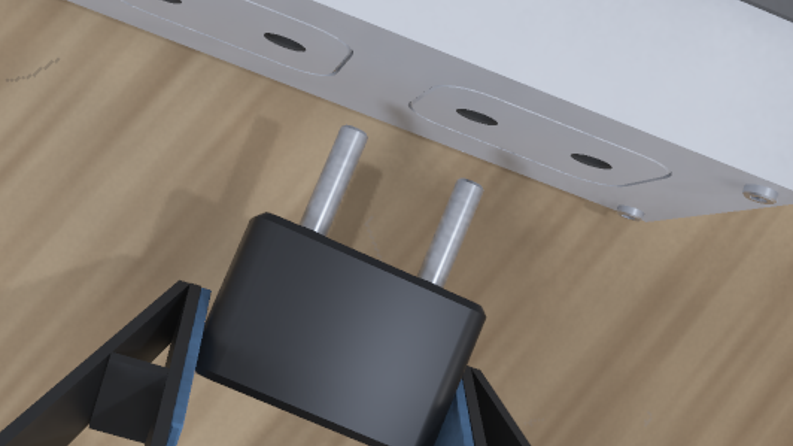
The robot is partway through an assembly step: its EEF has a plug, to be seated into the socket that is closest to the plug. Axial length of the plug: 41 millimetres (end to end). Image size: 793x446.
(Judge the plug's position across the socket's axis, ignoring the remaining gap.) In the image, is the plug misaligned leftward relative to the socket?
Yes
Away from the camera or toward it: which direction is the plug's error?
Toward the camera.
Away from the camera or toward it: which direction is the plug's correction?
Away from the camera.
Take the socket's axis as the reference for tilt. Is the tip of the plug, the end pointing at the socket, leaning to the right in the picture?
Yes
